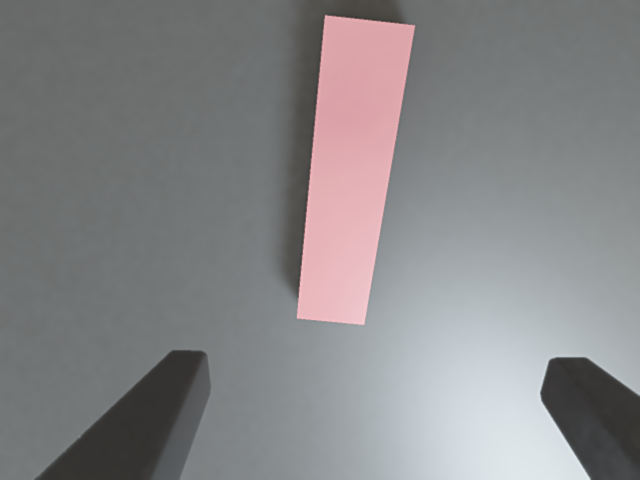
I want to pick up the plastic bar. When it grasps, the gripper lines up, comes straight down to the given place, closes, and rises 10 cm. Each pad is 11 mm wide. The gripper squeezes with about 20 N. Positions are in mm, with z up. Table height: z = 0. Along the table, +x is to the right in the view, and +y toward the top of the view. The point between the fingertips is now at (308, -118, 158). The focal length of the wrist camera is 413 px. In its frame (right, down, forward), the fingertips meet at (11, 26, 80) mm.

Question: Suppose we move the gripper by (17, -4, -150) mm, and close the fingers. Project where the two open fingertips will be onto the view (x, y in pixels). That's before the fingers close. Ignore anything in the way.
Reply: (316, 185) and (439, 186)

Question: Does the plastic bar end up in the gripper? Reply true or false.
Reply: false
